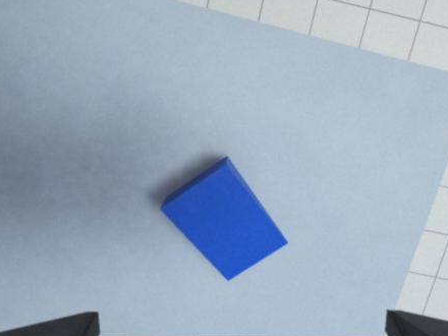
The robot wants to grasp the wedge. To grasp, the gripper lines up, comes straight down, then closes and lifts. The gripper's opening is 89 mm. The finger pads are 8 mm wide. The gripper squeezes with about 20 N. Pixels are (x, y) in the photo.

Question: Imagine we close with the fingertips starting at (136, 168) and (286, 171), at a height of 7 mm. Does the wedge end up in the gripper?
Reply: No
